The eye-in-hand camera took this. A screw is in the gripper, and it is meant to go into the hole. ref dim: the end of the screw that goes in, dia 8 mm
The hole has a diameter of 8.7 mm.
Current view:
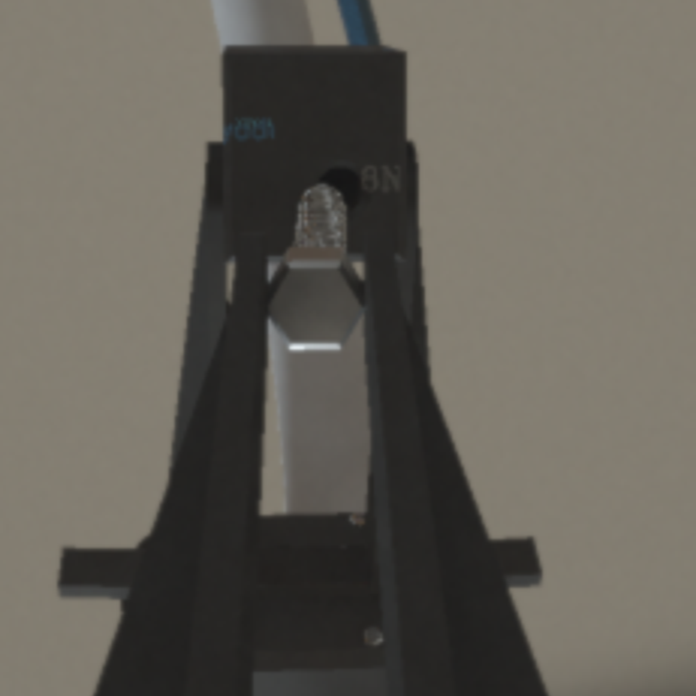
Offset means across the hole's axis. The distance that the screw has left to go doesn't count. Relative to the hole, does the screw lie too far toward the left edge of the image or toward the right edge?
It lies too far toward the left edge.

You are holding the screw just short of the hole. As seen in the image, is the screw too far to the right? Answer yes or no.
No

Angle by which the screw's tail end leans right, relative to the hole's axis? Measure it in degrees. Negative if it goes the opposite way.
-5

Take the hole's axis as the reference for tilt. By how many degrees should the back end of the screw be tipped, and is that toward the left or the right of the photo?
5°, toward the right.

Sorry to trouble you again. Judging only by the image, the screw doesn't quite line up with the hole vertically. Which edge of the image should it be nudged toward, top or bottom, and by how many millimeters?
Top, 1.7 mm

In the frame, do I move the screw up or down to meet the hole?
up

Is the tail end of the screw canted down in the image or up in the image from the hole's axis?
down

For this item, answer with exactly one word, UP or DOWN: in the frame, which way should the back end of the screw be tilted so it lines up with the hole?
UP
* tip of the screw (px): [322, 206]
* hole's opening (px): [340, 191]
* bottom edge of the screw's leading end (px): [322, 227]
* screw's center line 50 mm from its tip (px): [315, 296]
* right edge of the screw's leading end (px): [343, 206]
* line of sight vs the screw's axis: 14°
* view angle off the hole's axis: 10°

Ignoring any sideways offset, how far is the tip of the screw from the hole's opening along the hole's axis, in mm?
Can't tell exactly when looking along the axis: roughly 0 to 15 mm. A look from the side would settle it.
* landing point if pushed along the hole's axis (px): [320, 200]
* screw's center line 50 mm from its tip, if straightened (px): [346, 267]
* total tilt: 7°
